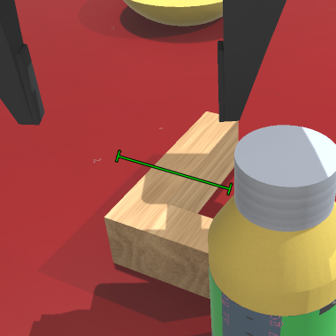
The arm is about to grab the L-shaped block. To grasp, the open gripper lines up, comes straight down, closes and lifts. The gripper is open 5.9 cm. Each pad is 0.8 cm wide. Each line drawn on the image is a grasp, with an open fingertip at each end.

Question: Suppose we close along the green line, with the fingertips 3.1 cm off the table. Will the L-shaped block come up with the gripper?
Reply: No
